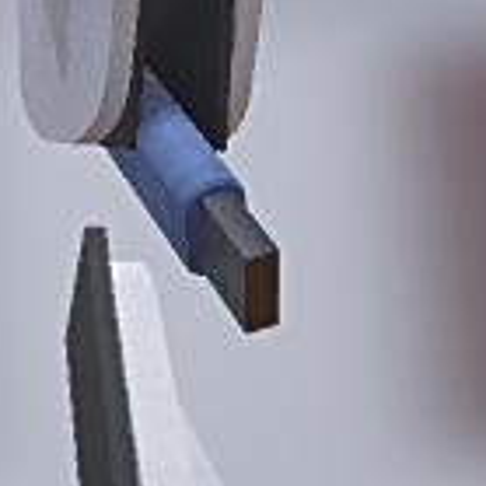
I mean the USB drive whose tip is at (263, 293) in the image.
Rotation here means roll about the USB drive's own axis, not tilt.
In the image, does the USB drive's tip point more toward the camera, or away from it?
toward
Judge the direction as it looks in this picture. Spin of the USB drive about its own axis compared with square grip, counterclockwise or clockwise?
counterclockwise
